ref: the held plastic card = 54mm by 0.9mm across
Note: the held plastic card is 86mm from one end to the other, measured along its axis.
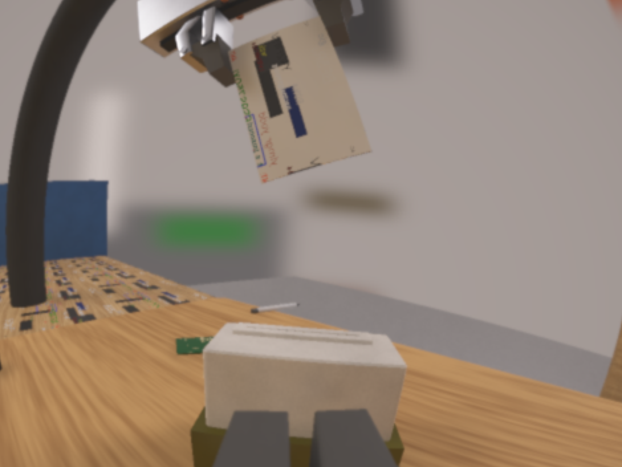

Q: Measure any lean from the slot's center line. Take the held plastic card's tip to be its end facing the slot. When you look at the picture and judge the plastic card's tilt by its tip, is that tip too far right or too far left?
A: The tip is too far right.
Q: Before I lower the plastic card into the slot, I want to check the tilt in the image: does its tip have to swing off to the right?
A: No
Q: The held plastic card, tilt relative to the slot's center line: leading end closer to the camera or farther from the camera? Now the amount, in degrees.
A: 7° closer
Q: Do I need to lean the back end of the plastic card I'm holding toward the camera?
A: Yes.
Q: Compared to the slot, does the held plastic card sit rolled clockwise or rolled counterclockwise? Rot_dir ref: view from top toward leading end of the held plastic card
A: Clockwise
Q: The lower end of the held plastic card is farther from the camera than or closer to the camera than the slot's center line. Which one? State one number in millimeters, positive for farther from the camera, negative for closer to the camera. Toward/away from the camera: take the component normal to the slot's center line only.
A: 2.2
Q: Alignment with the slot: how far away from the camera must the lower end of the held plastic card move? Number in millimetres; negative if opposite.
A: -2.2
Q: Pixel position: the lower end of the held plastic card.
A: [314, 166]
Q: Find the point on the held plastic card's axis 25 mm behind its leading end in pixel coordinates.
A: [301, 120]
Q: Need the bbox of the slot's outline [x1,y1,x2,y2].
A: [249, 326, 356, 335]
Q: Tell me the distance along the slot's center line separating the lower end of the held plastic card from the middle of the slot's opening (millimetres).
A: 77.5
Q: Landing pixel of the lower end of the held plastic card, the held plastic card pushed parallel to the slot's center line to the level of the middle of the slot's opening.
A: [304, 329]
